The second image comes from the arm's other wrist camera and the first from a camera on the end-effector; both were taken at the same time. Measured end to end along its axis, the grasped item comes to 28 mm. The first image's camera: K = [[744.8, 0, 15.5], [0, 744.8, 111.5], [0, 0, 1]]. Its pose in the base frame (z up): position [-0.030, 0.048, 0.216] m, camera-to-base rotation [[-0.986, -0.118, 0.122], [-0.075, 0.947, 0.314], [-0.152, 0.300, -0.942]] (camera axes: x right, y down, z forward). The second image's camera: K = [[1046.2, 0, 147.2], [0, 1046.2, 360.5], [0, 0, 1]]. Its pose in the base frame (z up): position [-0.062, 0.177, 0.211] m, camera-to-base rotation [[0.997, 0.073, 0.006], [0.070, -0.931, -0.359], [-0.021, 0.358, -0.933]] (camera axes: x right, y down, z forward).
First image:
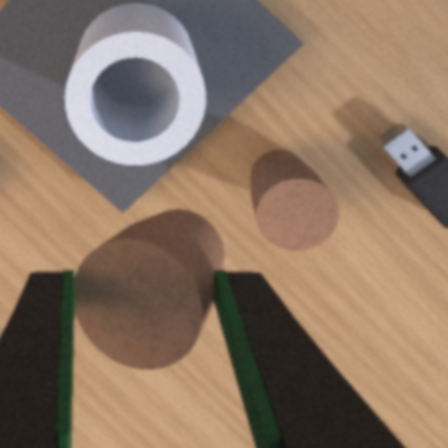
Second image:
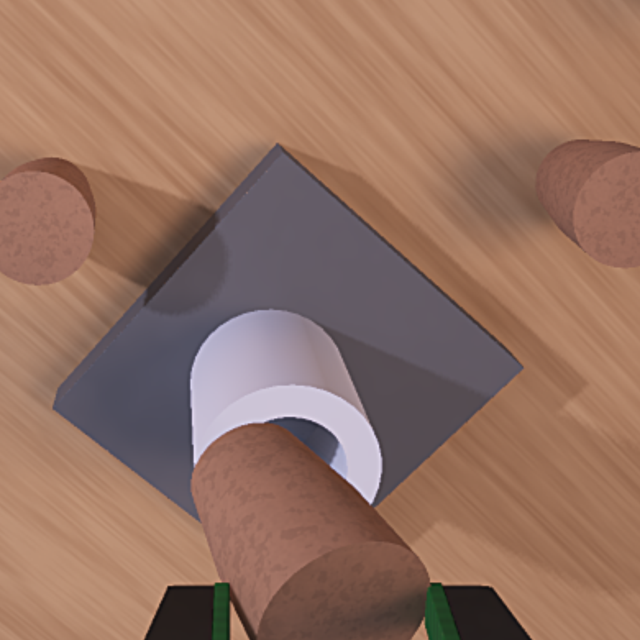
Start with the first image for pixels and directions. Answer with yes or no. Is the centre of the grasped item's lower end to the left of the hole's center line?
No

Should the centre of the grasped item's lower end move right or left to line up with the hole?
Left

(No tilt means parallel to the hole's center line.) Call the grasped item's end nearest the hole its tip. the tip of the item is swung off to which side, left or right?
right

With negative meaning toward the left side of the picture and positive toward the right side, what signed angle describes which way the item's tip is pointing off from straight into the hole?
+17°

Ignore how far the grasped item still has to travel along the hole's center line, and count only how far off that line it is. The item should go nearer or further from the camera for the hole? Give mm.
Nearer, 19.1 mm.

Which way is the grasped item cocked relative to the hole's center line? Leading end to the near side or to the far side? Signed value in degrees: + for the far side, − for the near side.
10

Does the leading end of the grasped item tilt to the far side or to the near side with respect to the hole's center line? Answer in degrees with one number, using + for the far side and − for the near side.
10

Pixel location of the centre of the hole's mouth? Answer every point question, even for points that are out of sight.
(134, 100)

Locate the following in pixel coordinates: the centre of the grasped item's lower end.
(181, 249)

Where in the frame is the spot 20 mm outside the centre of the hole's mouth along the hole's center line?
(134, 128)

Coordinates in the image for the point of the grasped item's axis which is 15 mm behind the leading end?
(159, 276)

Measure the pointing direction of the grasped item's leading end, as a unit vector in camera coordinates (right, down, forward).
[0.45, -0.14, 0.88]

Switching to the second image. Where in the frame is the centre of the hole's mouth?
(287, 471)

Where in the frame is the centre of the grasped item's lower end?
(247, 473)

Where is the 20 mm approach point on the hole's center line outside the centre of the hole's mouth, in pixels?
(301, 531)

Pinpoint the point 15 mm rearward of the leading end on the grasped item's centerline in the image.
(294, 543)

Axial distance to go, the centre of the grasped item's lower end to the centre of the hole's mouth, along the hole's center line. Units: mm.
36.3 mm

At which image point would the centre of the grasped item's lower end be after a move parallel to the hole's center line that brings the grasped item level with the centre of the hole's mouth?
(232, 372)

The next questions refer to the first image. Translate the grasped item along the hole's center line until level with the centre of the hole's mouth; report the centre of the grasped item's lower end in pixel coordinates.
(172, 176)

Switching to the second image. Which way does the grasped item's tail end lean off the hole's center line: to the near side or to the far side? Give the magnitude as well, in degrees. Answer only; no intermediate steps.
12 degrees to the far side

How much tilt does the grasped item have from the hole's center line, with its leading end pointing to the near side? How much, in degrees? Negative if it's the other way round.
12
